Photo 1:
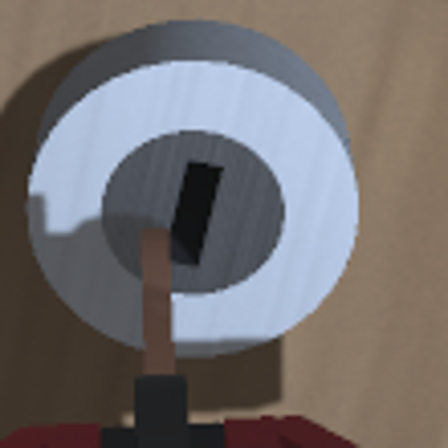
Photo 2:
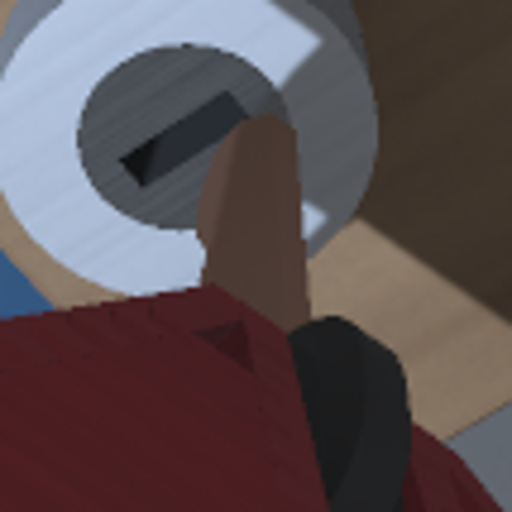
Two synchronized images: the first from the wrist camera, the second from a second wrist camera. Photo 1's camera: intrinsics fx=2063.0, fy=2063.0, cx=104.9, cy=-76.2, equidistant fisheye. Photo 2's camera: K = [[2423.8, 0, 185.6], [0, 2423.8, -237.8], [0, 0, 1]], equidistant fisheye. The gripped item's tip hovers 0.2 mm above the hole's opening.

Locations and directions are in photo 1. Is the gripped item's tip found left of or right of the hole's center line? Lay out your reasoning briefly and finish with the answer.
Leading end at [154, 242], hole at [192, 214]
Gap along the axis ≈ 0.2 mm
Pushed straight in, it lands at [154, 241]
Its miss has a component of 37.3 px left
Scale that way ≈ 13.05 px/mm
Offset = 37.3 / 13.05 = 2.9 mm
Answer: left

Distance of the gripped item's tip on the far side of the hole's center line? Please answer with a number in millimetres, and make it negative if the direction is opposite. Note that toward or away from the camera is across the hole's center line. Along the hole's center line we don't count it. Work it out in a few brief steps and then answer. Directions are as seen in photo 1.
Photo 1: leading end at [154, 242], hole at [192, 214]
Photo 2: leading end at [241, 142], hole at [184, 139]
Let g be the gap along the axis, d the offset away from photo 1's camera, and s the offset to the right in photo 1
s ≈ -2.9 mm
In photo 1 it looks 2.2 mm out along the axis: 0.45 g + 0.89 d + 0.02 s = 2.2
In photo 2 it looks 0.4 mm out along the axis: 0.49 g - 0.62 d - 0.62 s = 0.4
Solving: g = 0.2 mm, d = 2.4 mm
Answer: +2.4

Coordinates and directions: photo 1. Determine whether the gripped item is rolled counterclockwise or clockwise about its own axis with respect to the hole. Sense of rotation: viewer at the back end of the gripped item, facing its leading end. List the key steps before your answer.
Across its leading end, its midline runs from [141, 243] to [168, 242]
Matched to the hole, that would run from [141, 240] to [167, 244]
So it's rolled about 14° counterclockwise
Answer: counterclockwise
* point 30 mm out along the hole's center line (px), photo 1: [191, 424]
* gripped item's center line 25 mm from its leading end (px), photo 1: [161, 416]
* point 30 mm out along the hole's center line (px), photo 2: [196, 405]
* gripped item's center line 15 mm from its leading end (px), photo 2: [246, 258]
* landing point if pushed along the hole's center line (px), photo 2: [241, 140]

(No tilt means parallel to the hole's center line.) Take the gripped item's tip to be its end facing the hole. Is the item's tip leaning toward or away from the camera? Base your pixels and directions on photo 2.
It's leaning away from the camera.
